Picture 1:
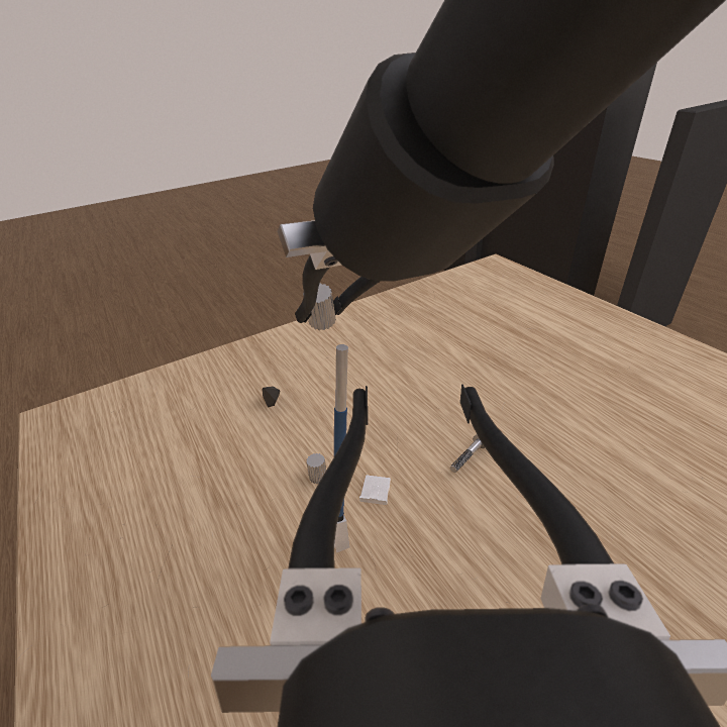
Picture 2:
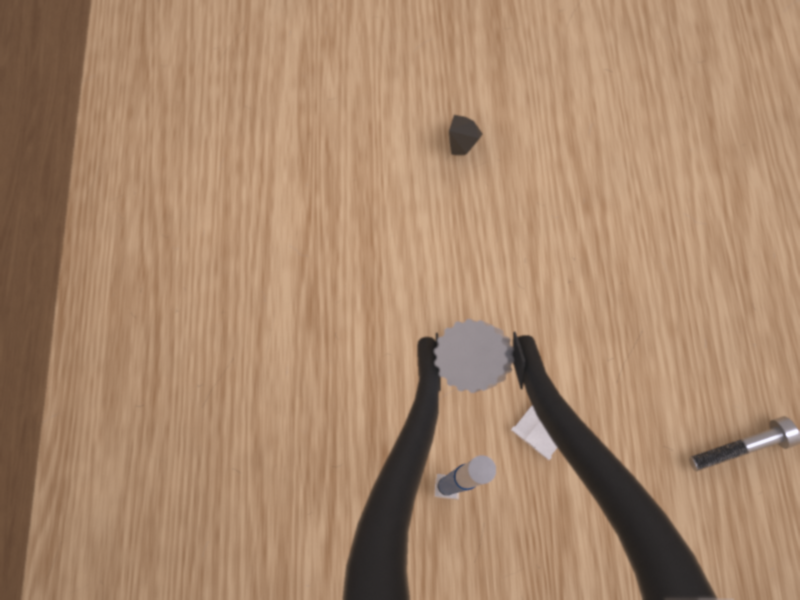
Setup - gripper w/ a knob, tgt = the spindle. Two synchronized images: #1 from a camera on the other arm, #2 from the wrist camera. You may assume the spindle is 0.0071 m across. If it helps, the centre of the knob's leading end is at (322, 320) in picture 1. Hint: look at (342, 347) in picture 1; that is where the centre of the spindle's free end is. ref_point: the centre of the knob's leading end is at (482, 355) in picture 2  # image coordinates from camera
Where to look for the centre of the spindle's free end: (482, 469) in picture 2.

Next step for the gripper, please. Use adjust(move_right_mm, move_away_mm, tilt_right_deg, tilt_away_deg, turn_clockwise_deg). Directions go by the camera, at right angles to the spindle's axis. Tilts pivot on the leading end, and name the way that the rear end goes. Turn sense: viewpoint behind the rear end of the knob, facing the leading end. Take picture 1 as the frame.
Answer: adjust(12.1, -26.4, 7, 17, 0)
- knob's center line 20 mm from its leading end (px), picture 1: (317, 296)
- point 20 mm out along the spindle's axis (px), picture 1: (342, 317)
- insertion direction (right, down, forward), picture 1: [-0.05, 0.83, 0.55]
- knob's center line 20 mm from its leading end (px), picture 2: (472, 355)
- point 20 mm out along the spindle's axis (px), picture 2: (491, 465)
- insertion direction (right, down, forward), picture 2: [0.01, 0.29, 0.96]
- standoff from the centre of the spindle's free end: 3.3 mm
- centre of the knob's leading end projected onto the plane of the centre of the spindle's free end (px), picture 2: (481, 358)
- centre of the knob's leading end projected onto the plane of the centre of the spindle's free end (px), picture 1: (322, 325)
